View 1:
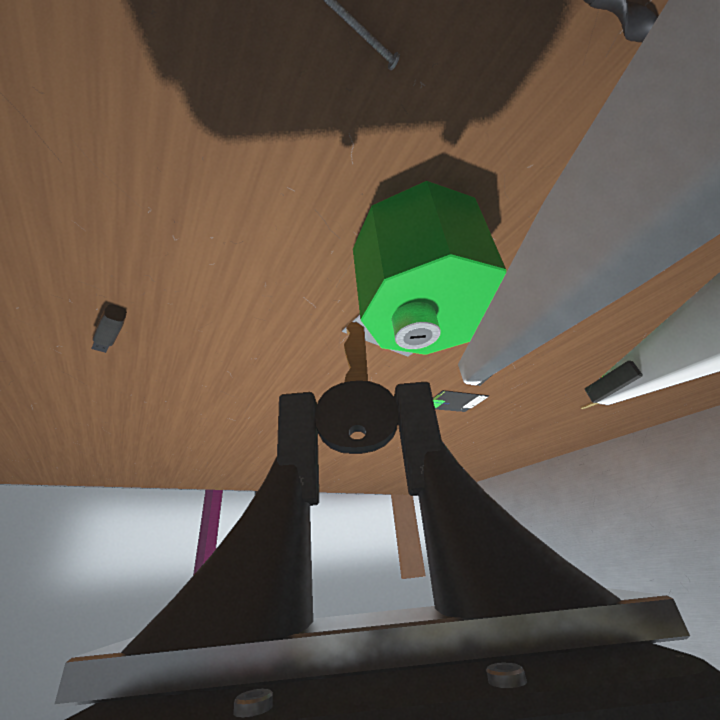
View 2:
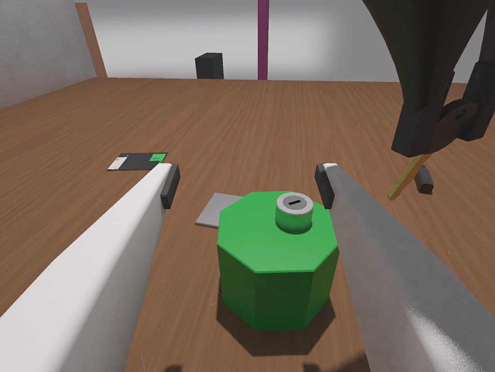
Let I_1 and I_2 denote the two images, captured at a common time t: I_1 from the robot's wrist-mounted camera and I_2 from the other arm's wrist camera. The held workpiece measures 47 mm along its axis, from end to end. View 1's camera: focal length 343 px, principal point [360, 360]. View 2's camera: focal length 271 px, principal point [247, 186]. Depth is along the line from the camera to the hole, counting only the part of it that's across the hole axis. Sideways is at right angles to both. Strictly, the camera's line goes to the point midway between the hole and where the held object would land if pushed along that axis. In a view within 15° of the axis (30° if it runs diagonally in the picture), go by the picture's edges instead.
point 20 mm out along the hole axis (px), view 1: [426, 377]
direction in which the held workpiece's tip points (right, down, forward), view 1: [-0.03, -0.69, 0.72]
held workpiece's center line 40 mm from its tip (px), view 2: [450, 120]
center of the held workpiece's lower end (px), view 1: [353, 324]
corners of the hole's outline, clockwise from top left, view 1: [410, 336], [426, 334], [425, 337], [409, 339]
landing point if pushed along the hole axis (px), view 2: [382, 225]
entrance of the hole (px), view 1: [417, 336]
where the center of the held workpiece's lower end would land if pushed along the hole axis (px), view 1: [350, 289]
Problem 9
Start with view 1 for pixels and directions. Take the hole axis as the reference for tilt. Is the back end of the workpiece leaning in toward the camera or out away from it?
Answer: toward
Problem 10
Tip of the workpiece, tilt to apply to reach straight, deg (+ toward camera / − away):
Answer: 15.0°
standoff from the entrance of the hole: 15.2 mm
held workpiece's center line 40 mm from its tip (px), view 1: [357, 424]
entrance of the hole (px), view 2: [294, 202]
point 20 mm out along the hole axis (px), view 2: [297, 169]
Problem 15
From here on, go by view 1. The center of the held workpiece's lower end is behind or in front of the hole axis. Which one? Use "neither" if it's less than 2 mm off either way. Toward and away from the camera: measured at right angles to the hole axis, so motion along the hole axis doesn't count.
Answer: in front
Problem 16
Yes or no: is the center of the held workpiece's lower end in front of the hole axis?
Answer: yes
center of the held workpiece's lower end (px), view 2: [391, 198]
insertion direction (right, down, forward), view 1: [-0.09, -0.85, 0.52]
